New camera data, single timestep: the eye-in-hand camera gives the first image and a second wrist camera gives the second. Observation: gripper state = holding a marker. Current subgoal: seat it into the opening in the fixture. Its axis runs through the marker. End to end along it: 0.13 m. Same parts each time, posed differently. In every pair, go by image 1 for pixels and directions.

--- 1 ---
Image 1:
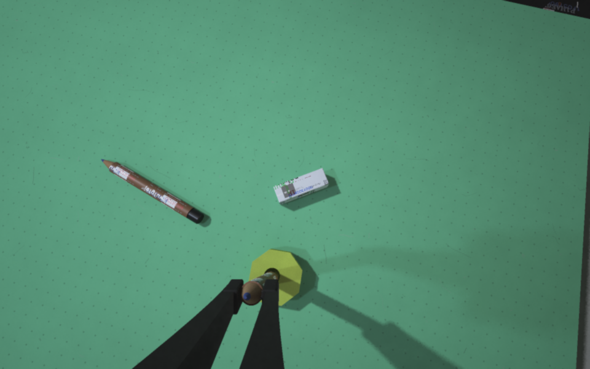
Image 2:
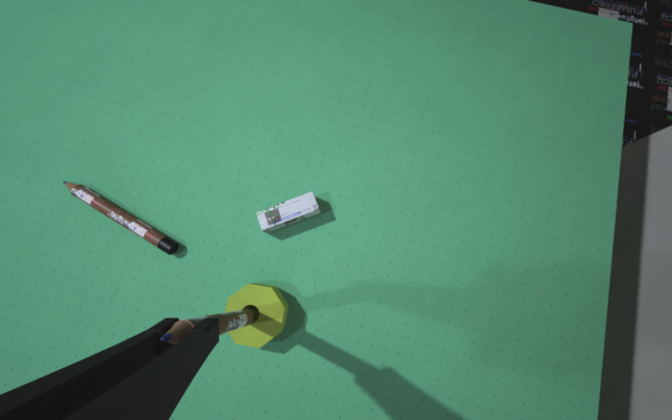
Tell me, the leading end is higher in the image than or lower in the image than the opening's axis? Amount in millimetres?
lower, 1.3 mm
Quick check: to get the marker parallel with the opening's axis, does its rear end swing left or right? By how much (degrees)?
right, 1°
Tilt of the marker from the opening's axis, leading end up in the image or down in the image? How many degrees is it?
down, 3°
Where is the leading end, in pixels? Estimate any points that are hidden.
x=272, y=277
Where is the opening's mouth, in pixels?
x=271, y=276
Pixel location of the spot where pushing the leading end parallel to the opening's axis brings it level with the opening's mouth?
x=272, y=277
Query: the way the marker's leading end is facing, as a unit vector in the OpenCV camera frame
[0.02, 0.26, 0.97]

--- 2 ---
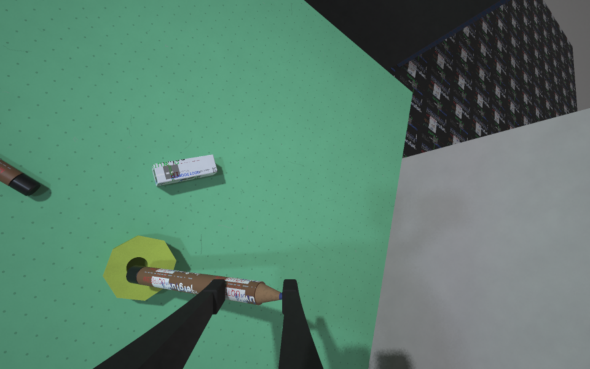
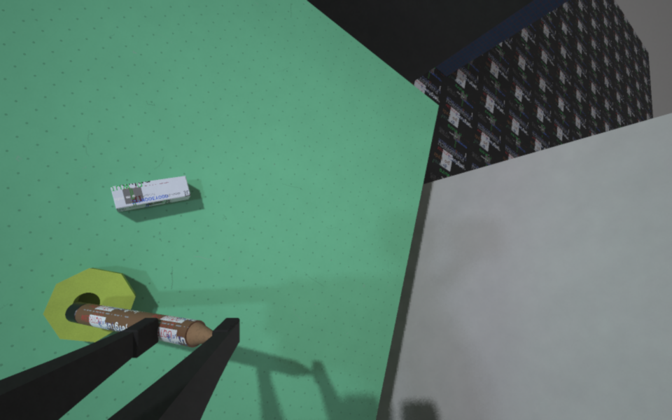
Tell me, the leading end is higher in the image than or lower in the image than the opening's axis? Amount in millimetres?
lower, 3.0 mm
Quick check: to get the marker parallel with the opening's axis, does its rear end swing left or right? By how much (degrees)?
left, 32°
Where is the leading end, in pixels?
x=133, y=274
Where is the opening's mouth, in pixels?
x=137, y=266
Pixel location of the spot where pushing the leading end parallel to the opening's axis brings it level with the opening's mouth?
x=133, y=270
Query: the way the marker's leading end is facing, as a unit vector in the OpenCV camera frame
[-0.89, 0.05, 0.44]

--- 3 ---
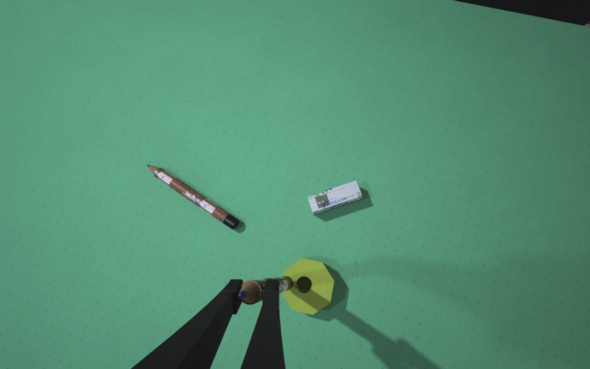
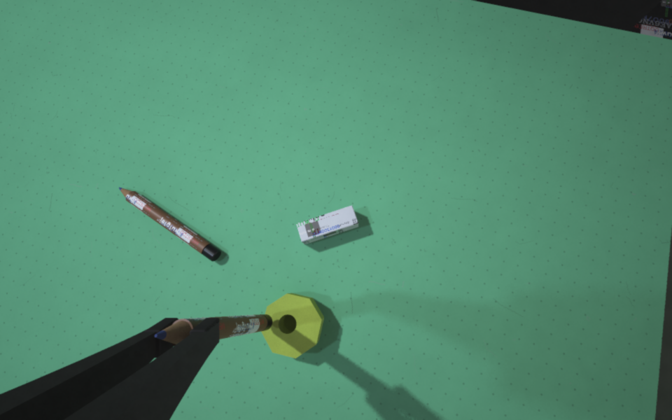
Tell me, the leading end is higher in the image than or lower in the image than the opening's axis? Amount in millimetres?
higher, 2.5 mm
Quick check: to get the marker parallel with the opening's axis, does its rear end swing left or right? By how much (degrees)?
right, 5°
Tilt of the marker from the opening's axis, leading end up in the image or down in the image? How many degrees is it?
down, 4°
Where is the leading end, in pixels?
x=286, y=283
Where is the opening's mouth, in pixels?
x=303, y=284
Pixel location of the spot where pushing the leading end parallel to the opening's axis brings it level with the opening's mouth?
x=287, y=281
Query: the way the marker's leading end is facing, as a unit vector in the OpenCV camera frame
[0.15, 0.29, 0.94]

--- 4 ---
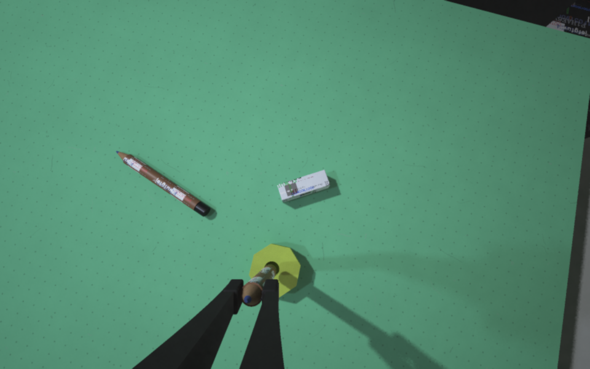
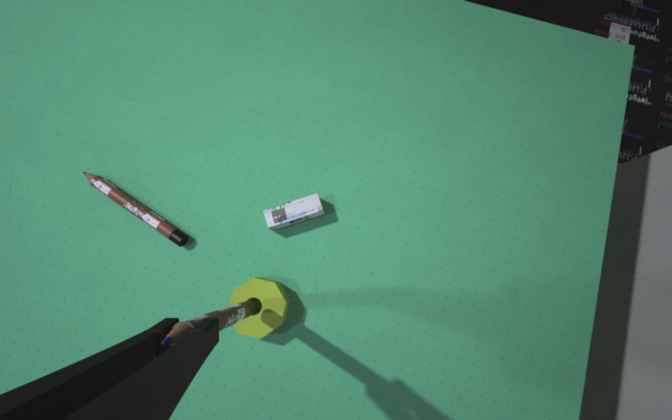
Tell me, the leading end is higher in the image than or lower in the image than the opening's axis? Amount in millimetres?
0.0 mm
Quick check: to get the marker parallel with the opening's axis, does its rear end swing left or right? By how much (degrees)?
0°
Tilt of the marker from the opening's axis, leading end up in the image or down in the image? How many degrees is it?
0°
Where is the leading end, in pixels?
x=270, y=271
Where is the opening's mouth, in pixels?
x=271, y=269
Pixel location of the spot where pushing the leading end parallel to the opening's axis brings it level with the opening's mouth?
x=271, y=269
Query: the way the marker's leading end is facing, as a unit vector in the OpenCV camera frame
[0.00, 0.20, 0.98]
